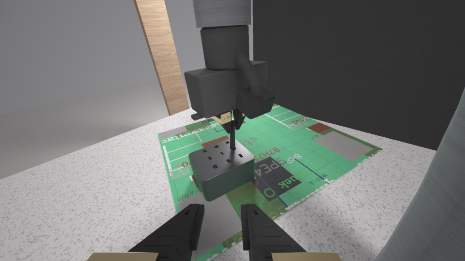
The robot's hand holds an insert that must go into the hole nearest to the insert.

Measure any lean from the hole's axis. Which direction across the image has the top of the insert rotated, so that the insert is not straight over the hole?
Right
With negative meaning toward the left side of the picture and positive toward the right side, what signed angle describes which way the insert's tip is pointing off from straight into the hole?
-5°
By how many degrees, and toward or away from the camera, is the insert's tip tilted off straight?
20 degrees, toward the camera.
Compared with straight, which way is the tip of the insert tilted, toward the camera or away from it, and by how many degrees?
Toward the camera, 20°
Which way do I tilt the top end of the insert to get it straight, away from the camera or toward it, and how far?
Toward the camera, 20 degrees
